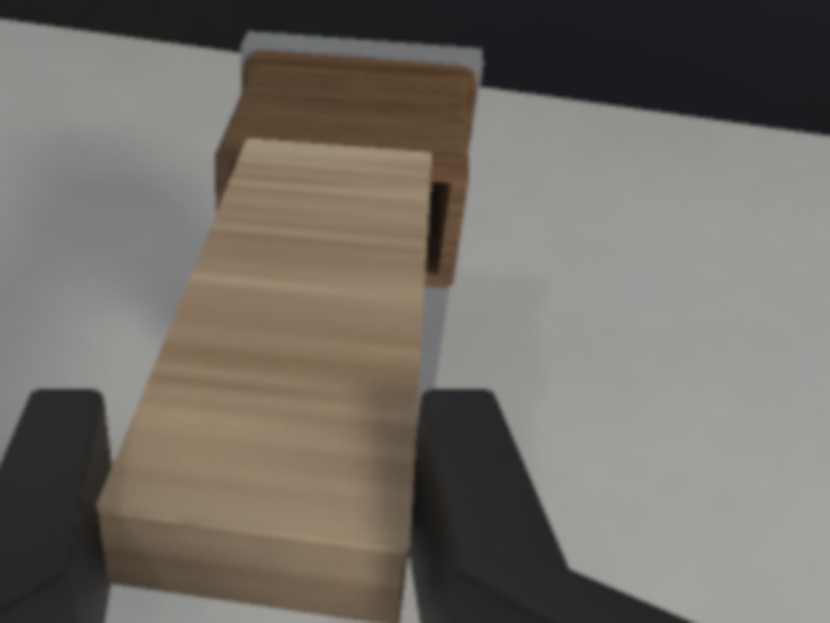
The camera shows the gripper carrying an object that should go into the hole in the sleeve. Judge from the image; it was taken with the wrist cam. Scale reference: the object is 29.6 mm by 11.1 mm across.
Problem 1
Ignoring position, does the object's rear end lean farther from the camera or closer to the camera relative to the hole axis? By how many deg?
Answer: 0°

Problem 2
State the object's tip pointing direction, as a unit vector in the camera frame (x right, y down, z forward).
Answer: [0.17, -0.53, 0.83]

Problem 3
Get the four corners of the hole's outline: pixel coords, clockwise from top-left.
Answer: (230, 162), (451, 182), (438, 274), (231, 253)

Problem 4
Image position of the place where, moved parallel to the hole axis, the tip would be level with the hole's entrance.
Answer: (338, 165)

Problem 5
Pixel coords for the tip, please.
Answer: (336, 174)

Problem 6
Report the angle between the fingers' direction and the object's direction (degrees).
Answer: 10°

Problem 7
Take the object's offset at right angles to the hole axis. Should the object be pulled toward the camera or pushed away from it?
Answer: pushed

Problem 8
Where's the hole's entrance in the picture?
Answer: (336, 219)

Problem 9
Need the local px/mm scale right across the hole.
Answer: 5.8

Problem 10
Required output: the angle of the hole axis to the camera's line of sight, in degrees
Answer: 32°

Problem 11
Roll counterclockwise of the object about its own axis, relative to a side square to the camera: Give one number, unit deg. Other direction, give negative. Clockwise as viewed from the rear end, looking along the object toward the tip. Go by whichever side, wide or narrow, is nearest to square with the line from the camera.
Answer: 9

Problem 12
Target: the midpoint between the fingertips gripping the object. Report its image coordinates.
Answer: (262, 467)

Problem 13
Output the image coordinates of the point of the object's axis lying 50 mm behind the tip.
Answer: (292, 371)
